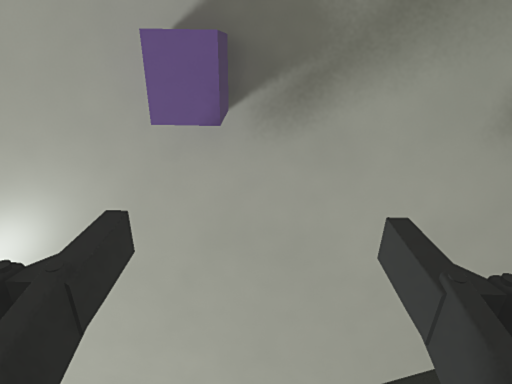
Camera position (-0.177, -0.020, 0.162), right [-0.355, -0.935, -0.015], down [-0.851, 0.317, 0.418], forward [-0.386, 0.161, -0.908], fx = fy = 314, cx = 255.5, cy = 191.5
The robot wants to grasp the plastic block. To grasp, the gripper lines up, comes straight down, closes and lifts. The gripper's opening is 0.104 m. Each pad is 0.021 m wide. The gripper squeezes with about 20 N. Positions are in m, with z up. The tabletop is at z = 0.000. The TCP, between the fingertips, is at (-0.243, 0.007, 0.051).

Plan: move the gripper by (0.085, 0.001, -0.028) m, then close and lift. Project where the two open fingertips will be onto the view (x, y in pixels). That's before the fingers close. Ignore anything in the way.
(46, 22) and (309, 29)

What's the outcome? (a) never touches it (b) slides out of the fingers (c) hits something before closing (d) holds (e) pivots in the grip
d

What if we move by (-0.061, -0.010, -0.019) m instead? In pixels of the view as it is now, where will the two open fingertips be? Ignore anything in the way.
(218, 297) and (410, 303)

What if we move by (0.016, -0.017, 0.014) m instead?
(137, 202) and (436, 210)
